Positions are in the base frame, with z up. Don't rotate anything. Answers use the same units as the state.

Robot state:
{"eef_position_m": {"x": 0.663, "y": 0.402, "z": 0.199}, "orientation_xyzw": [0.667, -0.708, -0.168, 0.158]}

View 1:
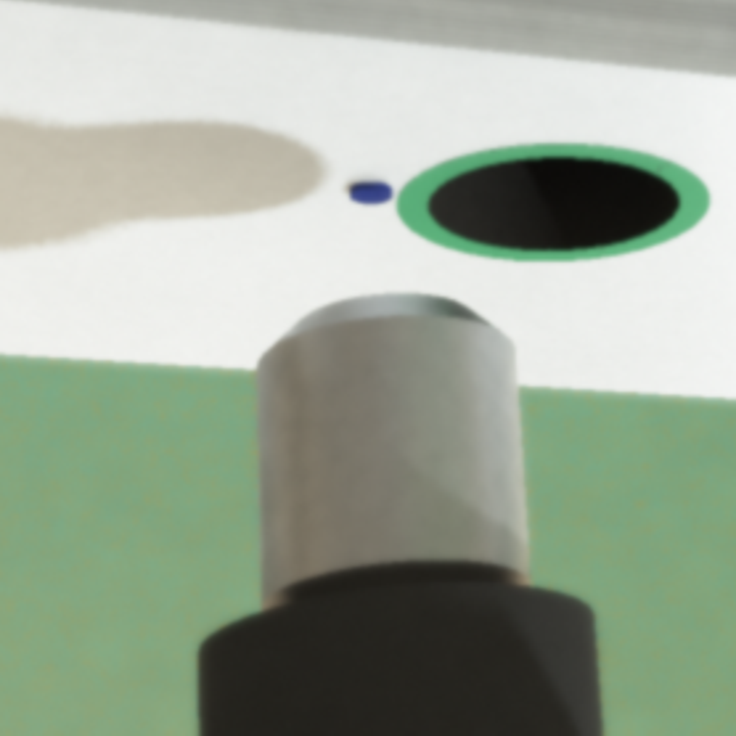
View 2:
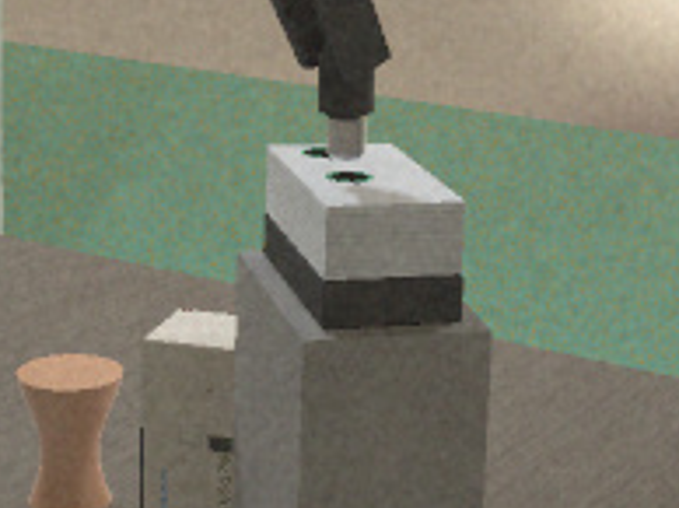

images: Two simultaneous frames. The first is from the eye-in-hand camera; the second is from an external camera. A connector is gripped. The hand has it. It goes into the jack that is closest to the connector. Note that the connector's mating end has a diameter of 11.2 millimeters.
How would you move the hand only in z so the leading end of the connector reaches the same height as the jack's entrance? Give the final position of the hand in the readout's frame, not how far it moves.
{"x": 0.663, "y": 0.402, "z": 0.191}
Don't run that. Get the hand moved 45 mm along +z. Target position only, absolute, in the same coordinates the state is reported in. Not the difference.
{"x": 0.663, "y": 0.402, "z": 0.244}
